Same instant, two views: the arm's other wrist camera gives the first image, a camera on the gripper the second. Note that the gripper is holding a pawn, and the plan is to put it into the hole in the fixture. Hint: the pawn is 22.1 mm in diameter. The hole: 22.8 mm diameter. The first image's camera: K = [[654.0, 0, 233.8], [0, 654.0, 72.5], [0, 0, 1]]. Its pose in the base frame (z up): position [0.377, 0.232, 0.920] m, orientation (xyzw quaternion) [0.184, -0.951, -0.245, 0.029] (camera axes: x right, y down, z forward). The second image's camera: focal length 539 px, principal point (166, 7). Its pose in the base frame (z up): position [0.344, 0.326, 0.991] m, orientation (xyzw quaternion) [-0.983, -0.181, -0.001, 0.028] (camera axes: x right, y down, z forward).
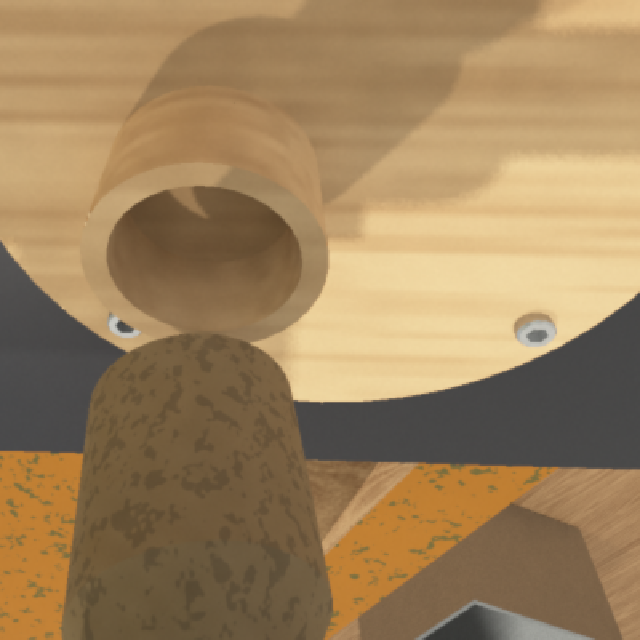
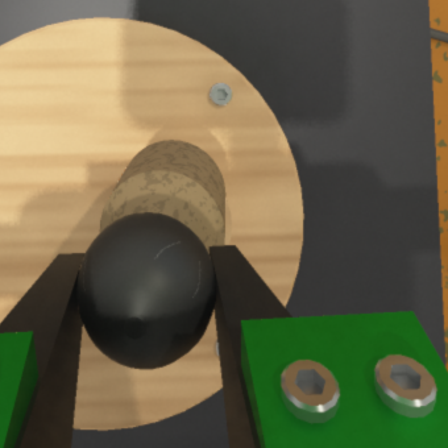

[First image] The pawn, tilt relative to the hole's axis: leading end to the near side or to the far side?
Far side
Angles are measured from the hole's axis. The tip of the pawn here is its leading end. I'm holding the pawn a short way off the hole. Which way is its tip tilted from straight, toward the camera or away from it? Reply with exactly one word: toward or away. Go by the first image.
away
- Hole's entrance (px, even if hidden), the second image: (169, 225)
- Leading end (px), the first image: (191, 405)
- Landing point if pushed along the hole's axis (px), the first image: (199, 327)
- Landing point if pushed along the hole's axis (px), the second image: (172, 178)
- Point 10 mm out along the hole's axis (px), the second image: (170, 241)
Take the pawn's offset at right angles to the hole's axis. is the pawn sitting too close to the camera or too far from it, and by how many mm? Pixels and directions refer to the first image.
too far from the camera, 10.8 mm
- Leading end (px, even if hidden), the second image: (173, 190)
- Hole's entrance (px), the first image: (204, 263)
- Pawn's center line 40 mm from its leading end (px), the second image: (144, 294)
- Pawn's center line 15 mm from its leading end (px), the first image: (197, 551)
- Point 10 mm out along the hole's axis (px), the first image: (196, 335)
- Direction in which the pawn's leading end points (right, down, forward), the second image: [0.11, -0.02, 0.99]
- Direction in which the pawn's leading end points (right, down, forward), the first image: [-0.09, -0.41, 0.91]
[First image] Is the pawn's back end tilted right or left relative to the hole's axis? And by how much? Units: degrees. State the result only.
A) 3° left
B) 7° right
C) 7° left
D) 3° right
B
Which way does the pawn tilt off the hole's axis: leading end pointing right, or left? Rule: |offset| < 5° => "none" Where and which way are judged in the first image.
Left
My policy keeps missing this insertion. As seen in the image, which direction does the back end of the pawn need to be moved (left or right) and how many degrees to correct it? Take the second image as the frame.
Right, 7 degrees
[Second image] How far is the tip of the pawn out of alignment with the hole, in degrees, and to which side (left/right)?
7 degrees, right
